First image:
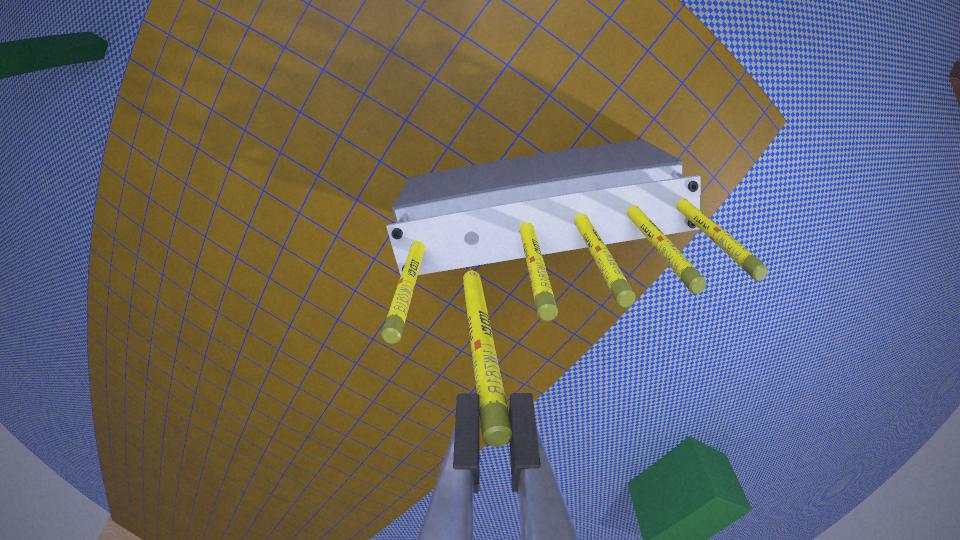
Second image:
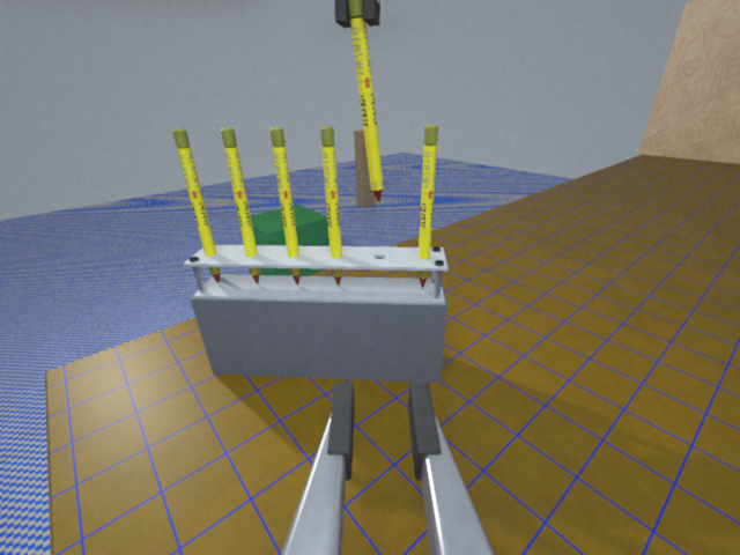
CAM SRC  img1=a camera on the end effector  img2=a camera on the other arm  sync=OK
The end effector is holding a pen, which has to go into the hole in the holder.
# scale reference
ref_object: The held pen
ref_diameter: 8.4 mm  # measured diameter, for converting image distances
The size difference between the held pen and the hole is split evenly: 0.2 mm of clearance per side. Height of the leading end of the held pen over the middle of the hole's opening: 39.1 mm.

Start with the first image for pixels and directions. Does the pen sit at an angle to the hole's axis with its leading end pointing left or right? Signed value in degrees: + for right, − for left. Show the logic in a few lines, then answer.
Leading end at (470, 268)
50 mm back along its center line: (478, 317)
If it were straight, that would be at (467, 325)
The difference has a component of 10.2 px right
At about 2.48 px/mm, that's 10.2 / 2.48 = 4.1 mm
Its tail end leans asin(4.1 / 50) = 5° that way, so its leading end points left
Final answer: -5
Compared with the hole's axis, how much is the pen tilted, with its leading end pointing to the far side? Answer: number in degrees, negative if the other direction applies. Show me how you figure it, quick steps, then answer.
Leading end at (470, 268)
50 mm back along its center line: (478, 317)
If it were straight, that would be at (467, 325)
The difference has a component of 7.8 px to the near side
At about 2.04 px/mm, that's 7.8 / 2.04 = 3.8 mm
Its tail end leans asin(3.8 / 50) = 4° that way, so its leading end points to the far side
Final answer: +4
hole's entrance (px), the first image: (471, 238)
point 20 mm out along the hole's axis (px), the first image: (470, 252)
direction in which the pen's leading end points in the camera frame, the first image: [-0.09, -0.40, 0.91]
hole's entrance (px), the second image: (379, 256)
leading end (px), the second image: (379, 205)
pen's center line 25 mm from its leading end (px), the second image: (375, 168)
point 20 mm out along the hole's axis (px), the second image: (379, 231)
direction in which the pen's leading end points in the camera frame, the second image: [0.12, 0.85, 0.51]
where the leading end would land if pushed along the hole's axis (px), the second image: (379, 256)
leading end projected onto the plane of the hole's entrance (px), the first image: (471, 238)
